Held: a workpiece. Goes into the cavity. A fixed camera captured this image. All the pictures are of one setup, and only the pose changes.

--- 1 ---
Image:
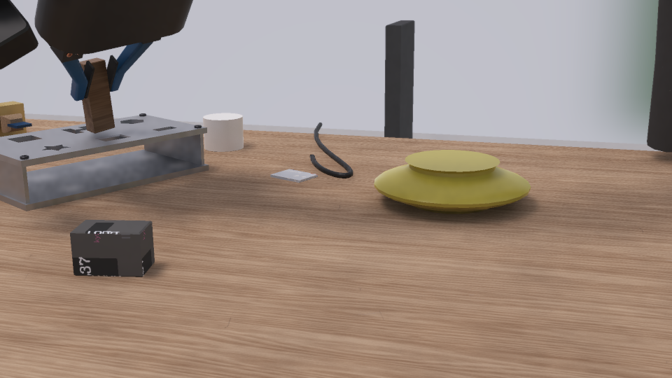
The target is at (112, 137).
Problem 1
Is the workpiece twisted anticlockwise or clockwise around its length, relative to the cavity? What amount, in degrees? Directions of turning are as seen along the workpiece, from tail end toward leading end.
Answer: 0°
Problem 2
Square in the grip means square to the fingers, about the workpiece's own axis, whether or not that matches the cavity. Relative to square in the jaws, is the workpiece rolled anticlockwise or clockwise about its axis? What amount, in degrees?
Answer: 0°
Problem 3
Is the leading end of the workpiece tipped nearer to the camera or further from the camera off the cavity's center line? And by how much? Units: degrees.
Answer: 7° further
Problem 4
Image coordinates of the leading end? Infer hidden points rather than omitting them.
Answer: (101, 129)
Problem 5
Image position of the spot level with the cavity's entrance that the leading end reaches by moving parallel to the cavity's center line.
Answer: (101, 133)
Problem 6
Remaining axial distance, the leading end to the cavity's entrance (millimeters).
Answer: 3.8 mm

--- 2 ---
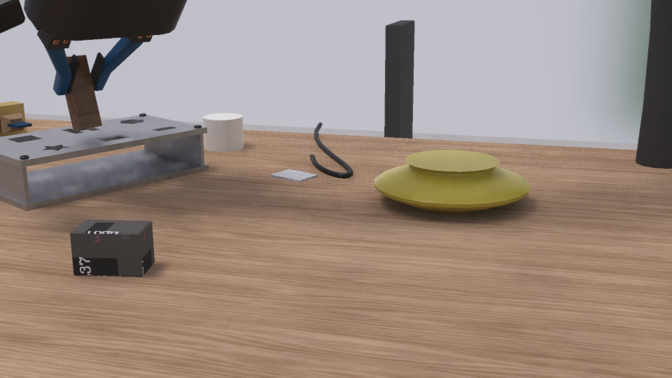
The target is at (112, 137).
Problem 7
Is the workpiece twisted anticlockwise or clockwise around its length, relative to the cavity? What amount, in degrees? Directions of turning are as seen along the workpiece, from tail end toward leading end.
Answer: 2° anticlockwise
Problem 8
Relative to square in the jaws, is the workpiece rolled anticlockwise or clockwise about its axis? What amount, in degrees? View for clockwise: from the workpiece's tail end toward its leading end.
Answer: 1° anticlockwise
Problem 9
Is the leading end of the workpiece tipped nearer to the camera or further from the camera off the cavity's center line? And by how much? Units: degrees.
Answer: 12° nearer
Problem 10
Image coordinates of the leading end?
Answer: (87, 128)
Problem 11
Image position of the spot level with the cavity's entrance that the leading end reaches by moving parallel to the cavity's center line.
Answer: (88, 138)
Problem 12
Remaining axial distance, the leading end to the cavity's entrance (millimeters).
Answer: 8.6 mm

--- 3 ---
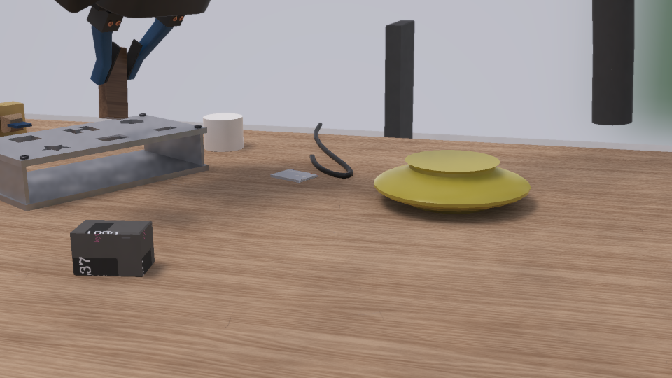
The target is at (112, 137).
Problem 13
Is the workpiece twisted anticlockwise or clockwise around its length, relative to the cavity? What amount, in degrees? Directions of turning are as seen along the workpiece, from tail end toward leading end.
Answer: 1° anticlockwise
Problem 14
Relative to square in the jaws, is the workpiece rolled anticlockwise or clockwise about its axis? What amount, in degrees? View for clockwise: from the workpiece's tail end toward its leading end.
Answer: 13° clockwise
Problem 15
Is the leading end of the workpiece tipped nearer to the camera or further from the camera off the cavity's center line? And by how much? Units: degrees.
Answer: 17° nearer
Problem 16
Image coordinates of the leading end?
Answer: (113, 118)
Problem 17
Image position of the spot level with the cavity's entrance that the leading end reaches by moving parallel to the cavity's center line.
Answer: (115, 137)
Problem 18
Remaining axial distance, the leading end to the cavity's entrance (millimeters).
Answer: 15.5 mm

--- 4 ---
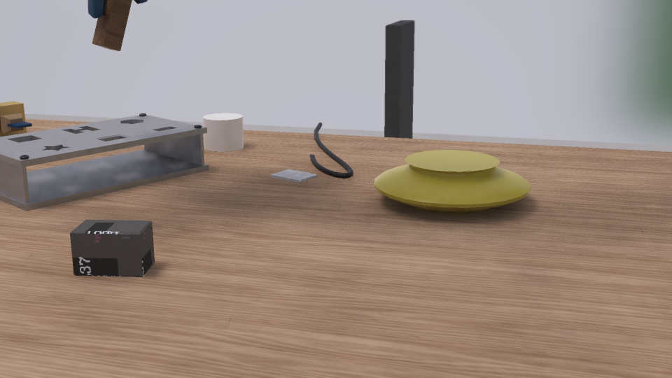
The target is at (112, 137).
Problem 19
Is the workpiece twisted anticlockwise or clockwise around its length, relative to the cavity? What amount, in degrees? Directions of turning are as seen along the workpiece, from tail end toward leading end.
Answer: 13° anticlockwise
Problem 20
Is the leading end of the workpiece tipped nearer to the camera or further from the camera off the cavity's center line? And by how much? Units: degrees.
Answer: 9° nearer
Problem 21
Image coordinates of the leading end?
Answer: (106, 47)
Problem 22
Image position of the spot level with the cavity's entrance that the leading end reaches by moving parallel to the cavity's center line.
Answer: (113, 137)
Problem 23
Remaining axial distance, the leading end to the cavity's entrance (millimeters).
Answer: 72.0 mm

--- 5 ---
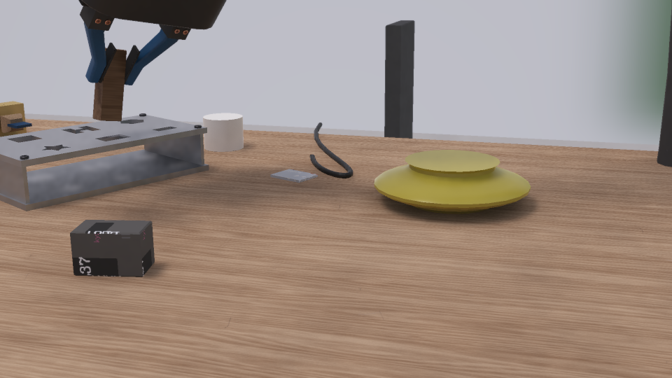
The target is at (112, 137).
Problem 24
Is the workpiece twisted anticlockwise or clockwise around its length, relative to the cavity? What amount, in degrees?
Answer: 0°
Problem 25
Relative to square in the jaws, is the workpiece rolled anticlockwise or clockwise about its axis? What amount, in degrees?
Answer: 0°
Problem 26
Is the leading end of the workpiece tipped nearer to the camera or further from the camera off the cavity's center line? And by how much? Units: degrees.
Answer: 5° nearer
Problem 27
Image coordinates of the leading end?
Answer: (107, 120)
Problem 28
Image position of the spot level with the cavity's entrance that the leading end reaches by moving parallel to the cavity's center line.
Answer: (108, 136)
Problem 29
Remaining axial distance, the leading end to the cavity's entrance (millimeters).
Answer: 13.3 mm

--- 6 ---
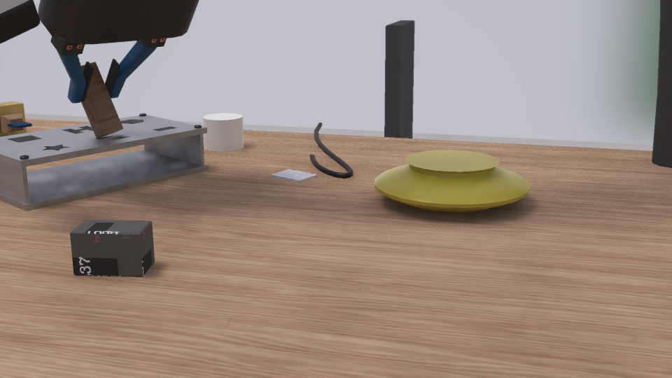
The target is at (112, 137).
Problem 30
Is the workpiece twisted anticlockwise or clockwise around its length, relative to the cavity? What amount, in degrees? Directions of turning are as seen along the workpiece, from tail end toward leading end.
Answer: 0°
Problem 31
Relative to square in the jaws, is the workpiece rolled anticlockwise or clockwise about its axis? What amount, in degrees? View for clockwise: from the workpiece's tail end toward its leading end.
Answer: 2° clockwise
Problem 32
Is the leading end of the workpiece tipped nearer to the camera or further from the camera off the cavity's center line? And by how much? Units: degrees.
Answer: 13° nearer
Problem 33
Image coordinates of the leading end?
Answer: (110, 133)
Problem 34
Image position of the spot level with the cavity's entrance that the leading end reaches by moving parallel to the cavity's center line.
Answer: (110, 138)
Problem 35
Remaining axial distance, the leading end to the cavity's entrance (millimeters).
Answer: 3.4 mm
